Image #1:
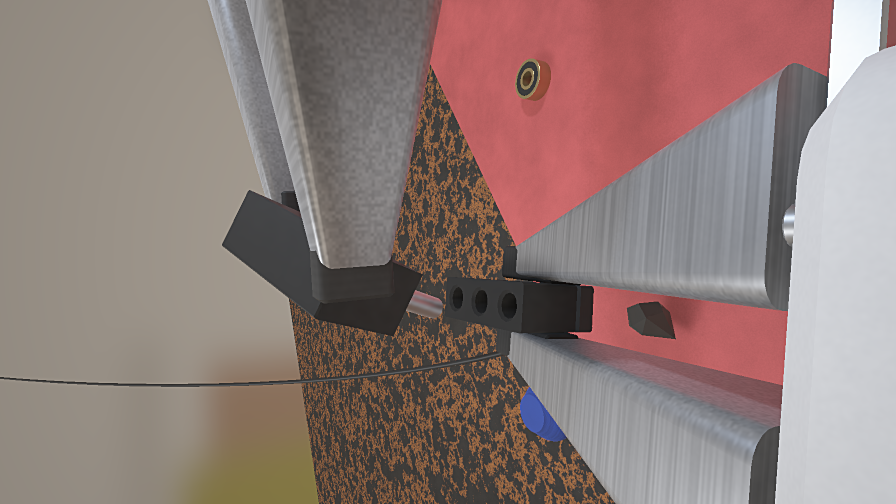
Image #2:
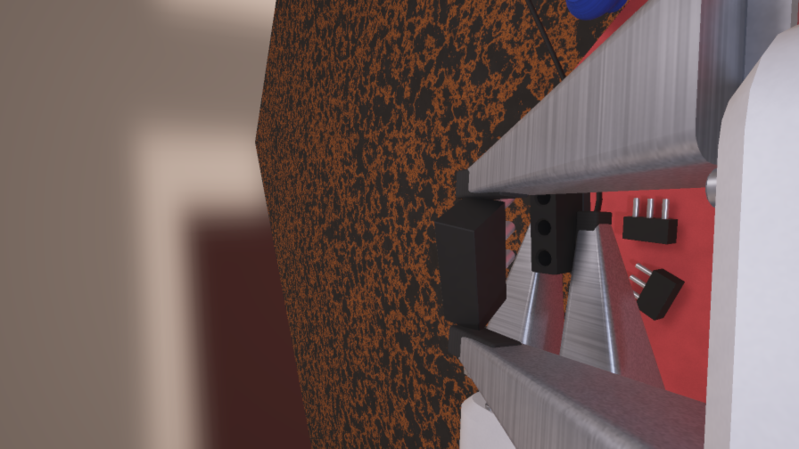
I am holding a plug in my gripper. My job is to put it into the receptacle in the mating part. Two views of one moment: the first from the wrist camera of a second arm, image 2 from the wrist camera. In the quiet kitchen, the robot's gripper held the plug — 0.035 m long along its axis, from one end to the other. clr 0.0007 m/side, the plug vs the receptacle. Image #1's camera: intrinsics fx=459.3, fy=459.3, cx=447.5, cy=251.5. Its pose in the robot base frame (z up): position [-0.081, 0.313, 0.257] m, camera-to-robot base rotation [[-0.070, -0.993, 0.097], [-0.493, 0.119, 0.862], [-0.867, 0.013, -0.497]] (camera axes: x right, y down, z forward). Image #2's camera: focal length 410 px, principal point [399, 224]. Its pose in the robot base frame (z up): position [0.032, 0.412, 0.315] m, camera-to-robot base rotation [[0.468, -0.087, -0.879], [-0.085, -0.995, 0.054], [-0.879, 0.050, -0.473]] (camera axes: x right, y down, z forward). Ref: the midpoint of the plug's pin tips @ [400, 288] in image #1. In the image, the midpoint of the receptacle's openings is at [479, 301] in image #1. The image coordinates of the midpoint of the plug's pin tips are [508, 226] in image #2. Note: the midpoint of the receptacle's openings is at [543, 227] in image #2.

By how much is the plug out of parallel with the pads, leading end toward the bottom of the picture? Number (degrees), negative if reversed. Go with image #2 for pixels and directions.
-29
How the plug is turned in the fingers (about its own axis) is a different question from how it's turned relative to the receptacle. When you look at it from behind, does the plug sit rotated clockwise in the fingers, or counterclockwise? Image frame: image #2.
clockwise
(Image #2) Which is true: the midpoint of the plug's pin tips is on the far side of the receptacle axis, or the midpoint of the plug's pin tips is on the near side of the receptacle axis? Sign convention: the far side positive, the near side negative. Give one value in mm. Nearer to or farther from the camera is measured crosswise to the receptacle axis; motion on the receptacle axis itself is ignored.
-2.6
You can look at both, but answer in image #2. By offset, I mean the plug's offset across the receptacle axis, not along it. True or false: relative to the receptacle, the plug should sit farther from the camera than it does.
True
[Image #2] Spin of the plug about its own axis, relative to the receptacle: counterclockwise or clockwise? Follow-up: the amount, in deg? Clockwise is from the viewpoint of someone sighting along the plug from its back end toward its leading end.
Clockwise, 16°
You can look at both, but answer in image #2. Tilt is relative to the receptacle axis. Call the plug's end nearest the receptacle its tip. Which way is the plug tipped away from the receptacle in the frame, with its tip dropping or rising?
rising
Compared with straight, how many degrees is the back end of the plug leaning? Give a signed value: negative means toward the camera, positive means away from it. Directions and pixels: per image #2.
-11°
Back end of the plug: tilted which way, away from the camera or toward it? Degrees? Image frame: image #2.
Toward the camera, 11°
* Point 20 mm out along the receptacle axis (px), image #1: [410, 299]
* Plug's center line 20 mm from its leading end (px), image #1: [338, 266]
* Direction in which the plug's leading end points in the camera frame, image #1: [0.56, 0.29, 0.78]
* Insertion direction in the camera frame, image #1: [0.87, 0.08, 0.49]
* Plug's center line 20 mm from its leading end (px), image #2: [481, 254]
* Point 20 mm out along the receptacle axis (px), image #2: [507, 230]
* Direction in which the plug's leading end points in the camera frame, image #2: [0.61, -0.45, 0.65]
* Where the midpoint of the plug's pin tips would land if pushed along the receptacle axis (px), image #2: [548, 223]
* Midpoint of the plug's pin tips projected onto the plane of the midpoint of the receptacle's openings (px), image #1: [476, 291]
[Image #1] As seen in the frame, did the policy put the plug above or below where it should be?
Above
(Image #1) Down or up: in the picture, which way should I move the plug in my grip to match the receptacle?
down
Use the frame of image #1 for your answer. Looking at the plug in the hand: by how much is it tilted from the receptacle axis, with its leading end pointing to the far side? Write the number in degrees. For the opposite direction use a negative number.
25
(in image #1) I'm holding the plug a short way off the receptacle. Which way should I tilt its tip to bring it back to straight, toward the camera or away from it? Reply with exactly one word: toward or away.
toward
